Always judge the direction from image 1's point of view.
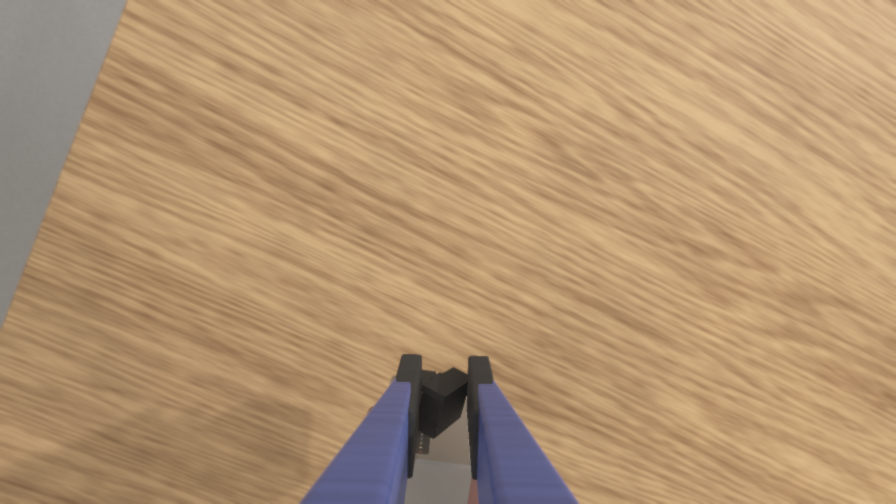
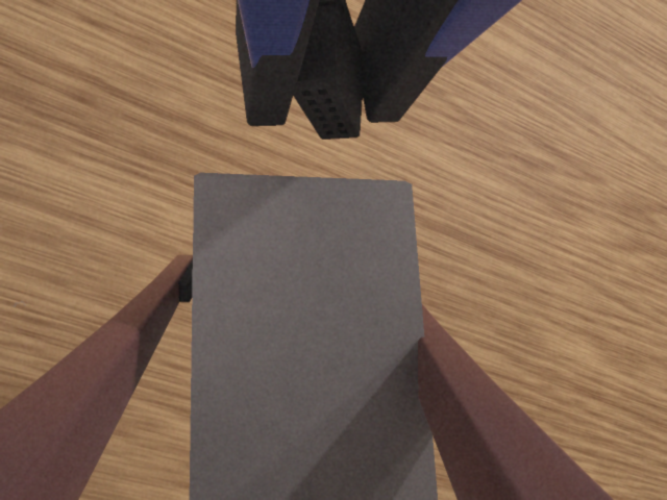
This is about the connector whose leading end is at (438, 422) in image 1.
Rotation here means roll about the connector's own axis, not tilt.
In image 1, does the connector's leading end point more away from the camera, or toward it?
Away
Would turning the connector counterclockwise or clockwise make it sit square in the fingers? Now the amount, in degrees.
Counterclockwise, 29.2°
